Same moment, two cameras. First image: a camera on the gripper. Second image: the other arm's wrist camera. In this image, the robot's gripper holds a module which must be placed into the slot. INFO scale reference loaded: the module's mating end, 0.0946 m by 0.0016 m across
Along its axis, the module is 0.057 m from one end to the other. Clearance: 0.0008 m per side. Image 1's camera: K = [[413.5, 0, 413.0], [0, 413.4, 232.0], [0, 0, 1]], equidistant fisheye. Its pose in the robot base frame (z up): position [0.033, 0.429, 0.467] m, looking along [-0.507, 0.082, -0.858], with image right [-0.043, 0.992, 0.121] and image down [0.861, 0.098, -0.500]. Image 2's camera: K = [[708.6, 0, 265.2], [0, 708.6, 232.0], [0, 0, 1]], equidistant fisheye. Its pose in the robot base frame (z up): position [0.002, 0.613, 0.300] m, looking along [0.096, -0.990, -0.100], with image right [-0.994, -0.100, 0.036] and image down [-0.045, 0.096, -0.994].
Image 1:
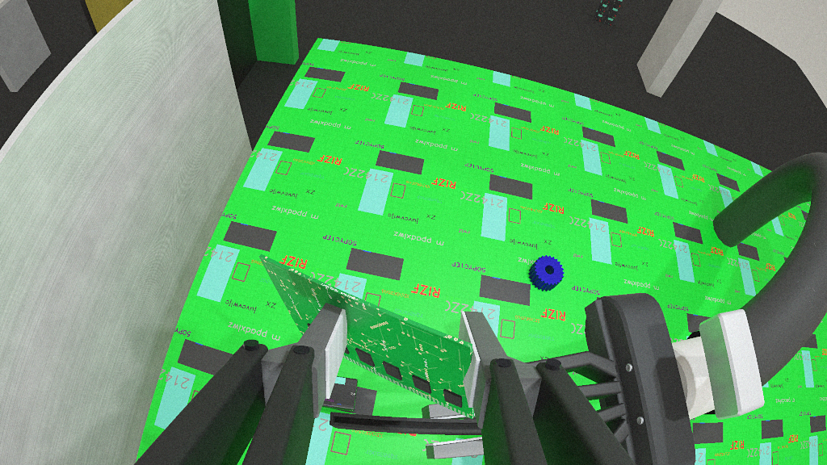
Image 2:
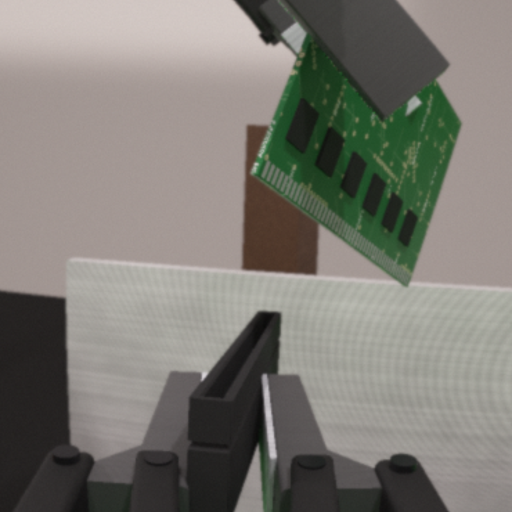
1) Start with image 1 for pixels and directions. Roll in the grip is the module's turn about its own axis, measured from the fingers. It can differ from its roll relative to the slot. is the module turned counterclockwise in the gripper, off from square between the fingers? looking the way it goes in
no
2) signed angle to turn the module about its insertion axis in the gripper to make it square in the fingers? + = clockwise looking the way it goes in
-29°
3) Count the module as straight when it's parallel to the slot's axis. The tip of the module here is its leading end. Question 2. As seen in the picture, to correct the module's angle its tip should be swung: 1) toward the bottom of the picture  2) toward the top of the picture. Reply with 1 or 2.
2
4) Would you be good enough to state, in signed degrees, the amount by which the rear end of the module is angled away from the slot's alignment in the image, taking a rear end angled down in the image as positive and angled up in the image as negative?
-17°
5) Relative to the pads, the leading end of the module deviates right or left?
right
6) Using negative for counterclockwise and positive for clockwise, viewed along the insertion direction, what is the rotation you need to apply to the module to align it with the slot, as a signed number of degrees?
-28°
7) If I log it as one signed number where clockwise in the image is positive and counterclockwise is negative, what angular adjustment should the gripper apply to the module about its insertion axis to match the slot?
-28°
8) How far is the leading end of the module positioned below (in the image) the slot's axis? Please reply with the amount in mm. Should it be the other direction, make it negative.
-22
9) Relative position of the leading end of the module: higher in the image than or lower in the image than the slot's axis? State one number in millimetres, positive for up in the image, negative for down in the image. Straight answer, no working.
22
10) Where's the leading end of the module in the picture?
(378, 374)
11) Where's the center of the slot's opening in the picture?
(431, 425)
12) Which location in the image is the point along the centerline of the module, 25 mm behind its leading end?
(366, 344)
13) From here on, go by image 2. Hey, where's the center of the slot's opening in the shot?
(249, 341)
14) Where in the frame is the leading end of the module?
(347, 243)
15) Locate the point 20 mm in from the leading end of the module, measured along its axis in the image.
(372, 171)
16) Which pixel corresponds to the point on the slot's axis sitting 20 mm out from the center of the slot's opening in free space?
(254, 251)
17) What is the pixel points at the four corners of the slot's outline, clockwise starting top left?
(263, 312), (275, 312), (223, 396), (203, 394)
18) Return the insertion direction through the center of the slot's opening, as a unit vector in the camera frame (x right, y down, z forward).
[-0.05, 1.00, 0.03]
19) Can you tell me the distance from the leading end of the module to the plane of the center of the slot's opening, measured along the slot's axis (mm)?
22 mm
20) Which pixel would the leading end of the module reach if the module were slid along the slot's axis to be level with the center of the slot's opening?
(341, 328)
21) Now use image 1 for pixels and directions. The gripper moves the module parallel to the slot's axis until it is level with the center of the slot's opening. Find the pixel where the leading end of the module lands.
(380, 382)
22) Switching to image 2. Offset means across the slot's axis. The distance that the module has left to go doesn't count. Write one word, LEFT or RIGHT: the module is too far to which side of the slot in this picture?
RIGHT
